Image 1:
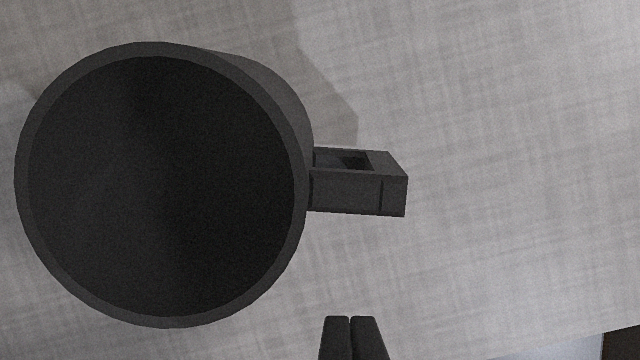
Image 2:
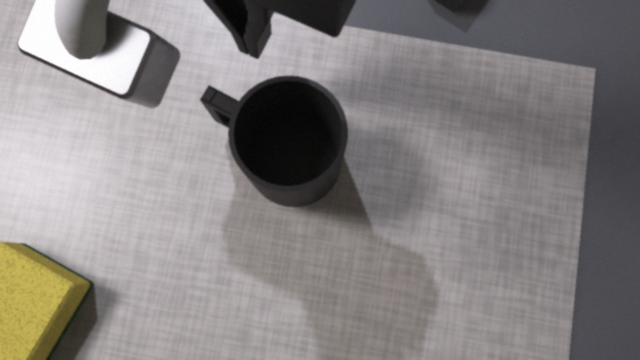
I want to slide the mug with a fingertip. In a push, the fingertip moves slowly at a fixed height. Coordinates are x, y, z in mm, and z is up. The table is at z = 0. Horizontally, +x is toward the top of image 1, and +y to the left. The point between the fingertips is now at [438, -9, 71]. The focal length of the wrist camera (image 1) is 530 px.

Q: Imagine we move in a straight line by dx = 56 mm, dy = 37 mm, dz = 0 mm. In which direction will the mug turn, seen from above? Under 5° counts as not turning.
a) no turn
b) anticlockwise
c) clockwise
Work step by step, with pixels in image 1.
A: The push goes from [349, 349] to [216, 164].
In image 1, it goes mostly up.
The center of mass is at [220, 163]. Projected to the push's height, it's at [195, 184].
The push's line passes right of the center of mass.
Pushing up, right of the center of mass, turns it counterclockwise.
Answer: b

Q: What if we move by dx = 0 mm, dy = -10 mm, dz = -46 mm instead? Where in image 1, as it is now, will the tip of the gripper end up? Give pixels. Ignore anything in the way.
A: [368, 288]
